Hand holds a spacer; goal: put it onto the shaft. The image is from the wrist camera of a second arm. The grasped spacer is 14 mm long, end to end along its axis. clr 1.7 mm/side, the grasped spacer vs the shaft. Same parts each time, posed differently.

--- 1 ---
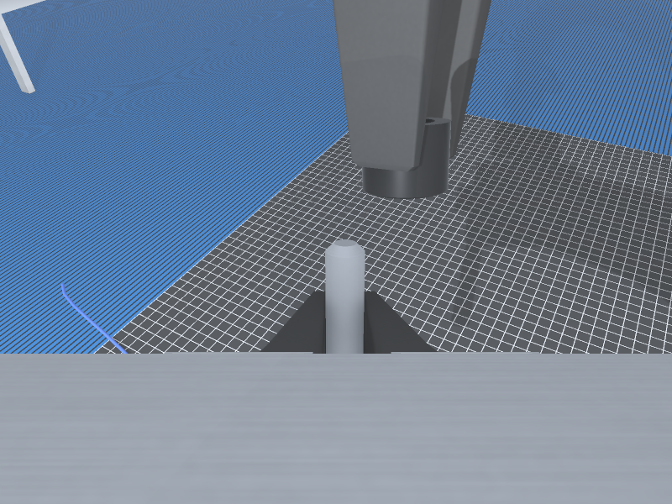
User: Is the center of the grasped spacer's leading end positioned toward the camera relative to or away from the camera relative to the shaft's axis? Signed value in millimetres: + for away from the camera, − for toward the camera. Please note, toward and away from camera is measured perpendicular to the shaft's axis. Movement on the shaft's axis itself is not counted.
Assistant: 7

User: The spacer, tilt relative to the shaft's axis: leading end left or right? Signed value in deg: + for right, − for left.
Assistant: 2
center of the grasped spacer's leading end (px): (404, 188)
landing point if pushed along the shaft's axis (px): (402, 233)
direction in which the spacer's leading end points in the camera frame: [0.03, 0.94, 0.34]

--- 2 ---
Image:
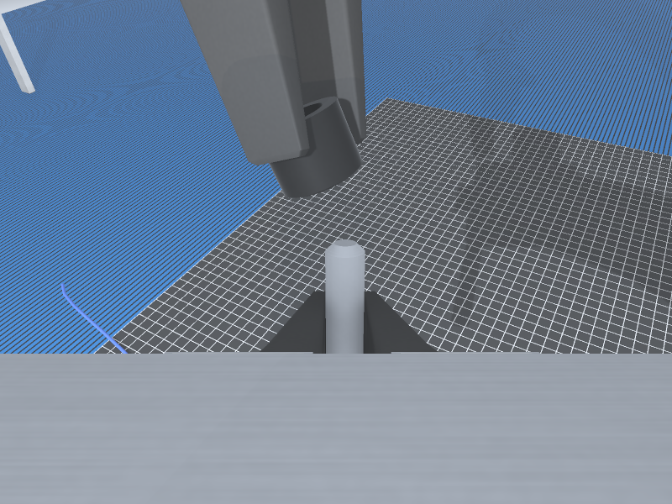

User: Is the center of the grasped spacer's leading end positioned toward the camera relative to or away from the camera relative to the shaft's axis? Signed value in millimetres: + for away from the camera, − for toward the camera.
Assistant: 7

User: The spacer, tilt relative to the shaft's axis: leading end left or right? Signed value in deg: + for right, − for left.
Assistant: 23
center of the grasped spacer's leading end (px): (323, 177)
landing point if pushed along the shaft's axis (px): (323, 233)
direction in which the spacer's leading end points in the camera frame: [0.38, 0.83, 0.41]

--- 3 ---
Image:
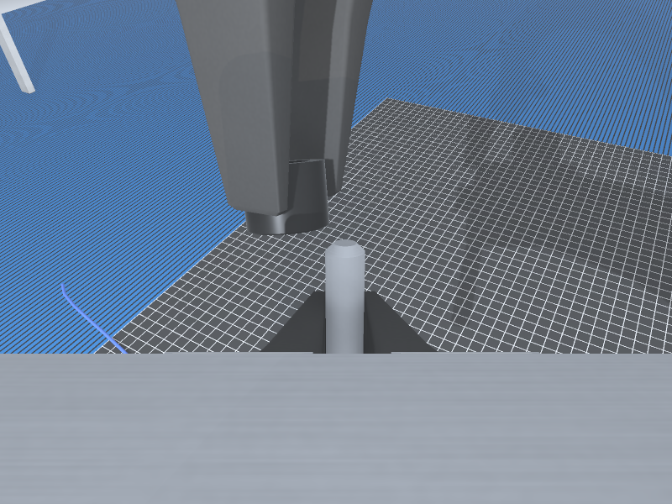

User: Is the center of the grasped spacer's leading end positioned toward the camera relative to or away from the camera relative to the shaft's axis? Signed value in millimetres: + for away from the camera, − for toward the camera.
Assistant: 7

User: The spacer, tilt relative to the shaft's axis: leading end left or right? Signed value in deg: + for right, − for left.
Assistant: 4
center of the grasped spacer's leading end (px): (288, 227)
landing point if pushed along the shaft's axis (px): (288, 233)
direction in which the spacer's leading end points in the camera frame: [0.07, 0.97, 0.22]

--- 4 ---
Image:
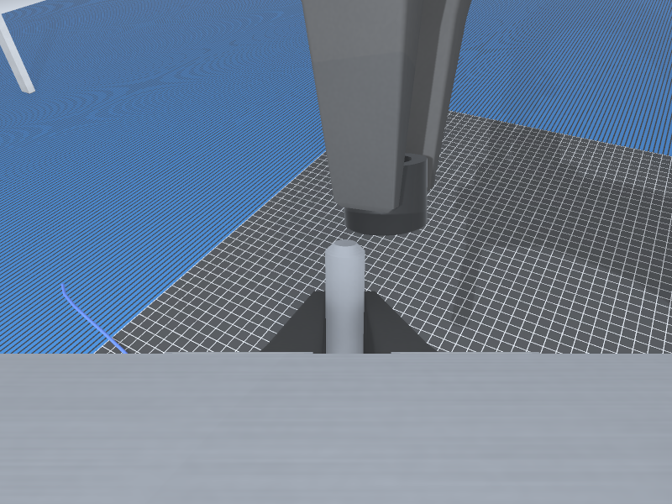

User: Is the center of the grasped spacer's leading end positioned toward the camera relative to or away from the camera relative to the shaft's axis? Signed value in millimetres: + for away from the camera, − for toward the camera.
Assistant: 8

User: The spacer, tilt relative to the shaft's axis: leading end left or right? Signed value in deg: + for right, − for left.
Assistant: 3
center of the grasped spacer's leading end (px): (385, 223)
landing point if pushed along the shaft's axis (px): (385, 231)
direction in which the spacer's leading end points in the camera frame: [0.06, 0.94, 0.33]

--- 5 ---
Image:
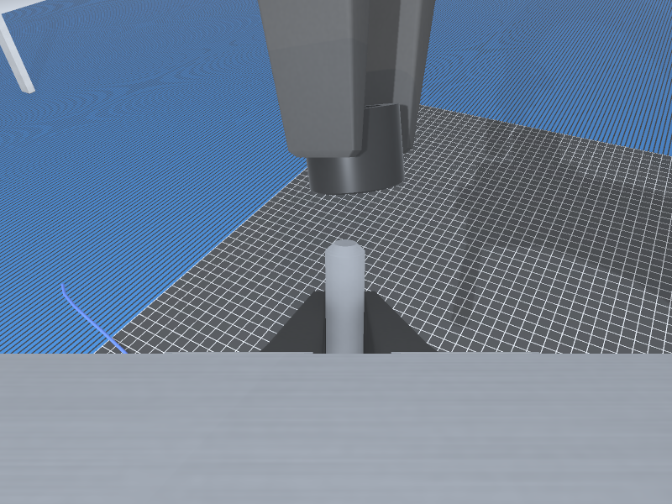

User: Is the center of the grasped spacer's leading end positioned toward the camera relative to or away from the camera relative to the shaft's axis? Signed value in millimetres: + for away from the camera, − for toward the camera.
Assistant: -4

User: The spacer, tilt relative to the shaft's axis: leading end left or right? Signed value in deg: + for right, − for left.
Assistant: 6
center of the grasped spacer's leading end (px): (357, 185)
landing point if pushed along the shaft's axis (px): (356, 250)
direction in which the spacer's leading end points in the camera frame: [0.11, 0.95, 0.29]

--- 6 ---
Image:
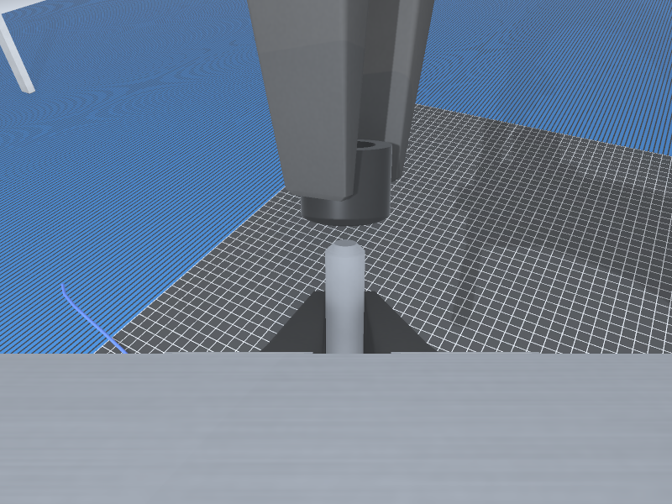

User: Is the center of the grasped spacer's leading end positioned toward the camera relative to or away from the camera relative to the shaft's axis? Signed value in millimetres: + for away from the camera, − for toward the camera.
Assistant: 0

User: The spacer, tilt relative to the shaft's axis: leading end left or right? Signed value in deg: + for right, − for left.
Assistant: 0
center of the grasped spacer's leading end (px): (345, 214)
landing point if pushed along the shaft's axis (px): (345, 242)
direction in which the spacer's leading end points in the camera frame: [0.00, 0.95, 0.32]

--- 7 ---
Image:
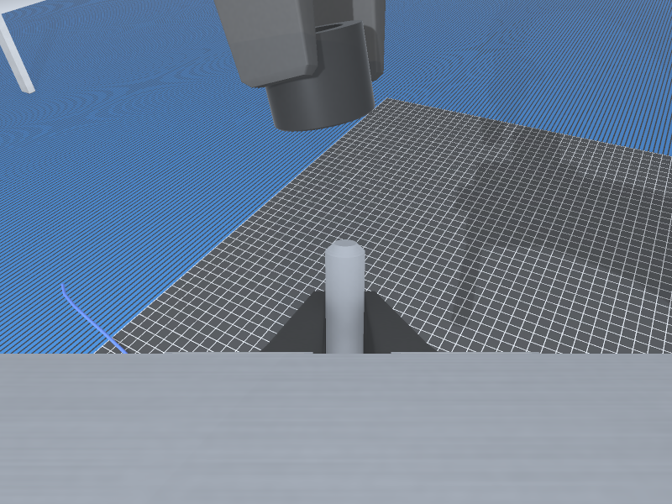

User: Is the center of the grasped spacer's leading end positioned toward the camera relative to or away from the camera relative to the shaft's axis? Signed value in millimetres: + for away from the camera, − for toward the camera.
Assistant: -7

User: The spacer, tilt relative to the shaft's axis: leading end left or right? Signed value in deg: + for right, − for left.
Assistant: 11
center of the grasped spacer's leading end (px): (324, 116)
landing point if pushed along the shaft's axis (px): (325, 254)
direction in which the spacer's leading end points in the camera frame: [0.18, 0.87, 0.45]

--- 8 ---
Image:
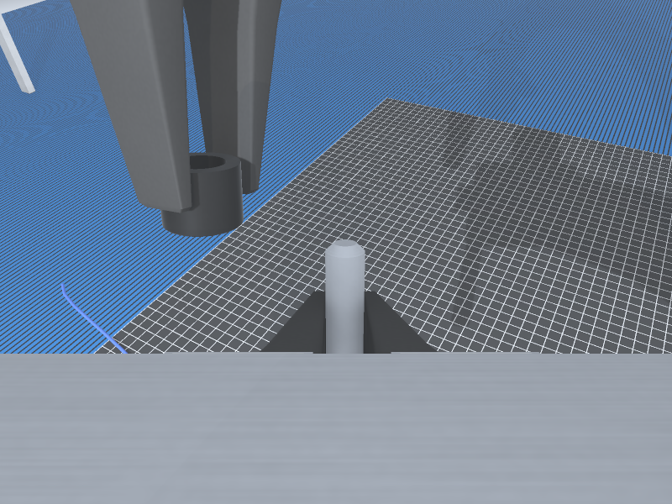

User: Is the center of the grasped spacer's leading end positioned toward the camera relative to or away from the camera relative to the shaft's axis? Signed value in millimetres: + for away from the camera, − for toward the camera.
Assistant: 16

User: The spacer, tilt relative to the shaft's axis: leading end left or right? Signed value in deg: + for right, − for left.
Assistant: -1
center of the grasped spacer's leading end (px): (203, 222)
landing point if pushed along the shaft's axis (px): (204, 226)
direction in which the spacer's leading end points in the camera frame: [-0.03, 0.91, 0.41]
